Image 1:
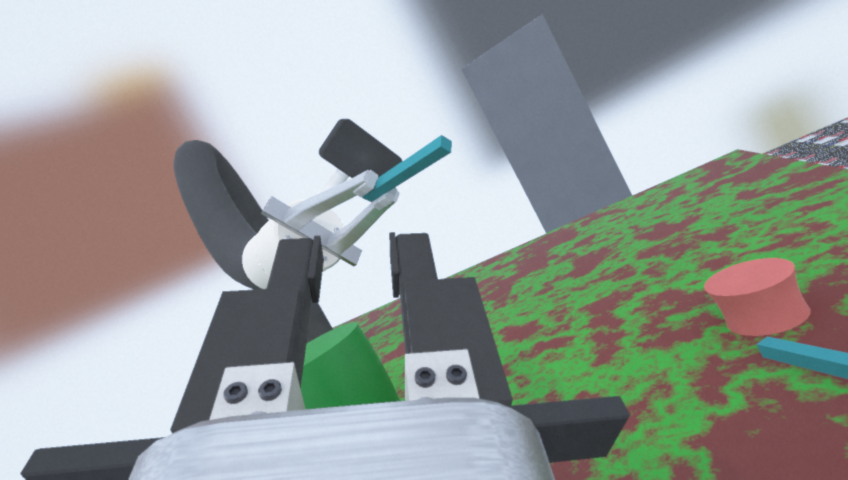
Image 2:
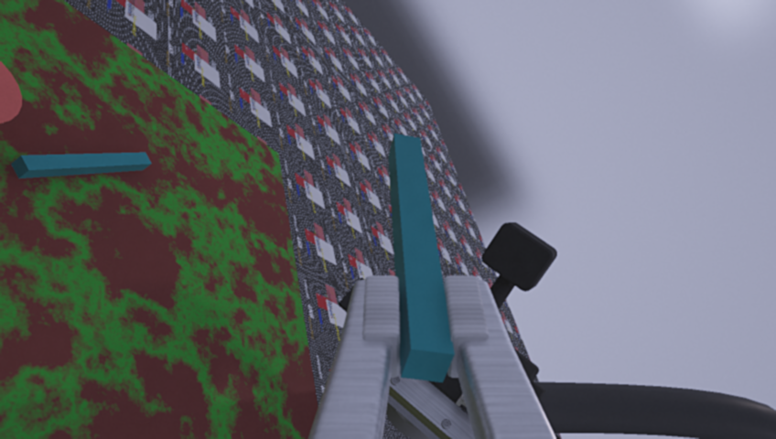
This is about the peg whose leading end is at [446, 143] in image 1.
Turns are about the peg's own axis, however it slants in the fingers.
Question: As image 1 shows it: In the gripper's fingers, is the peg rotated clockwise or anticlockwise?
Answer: Anticlockwise
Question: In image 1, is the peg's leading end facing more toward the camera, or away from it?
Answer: Toward
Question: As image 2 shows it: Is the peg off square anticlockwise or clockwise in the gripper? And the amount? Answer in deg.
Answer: Clockwise, 12°
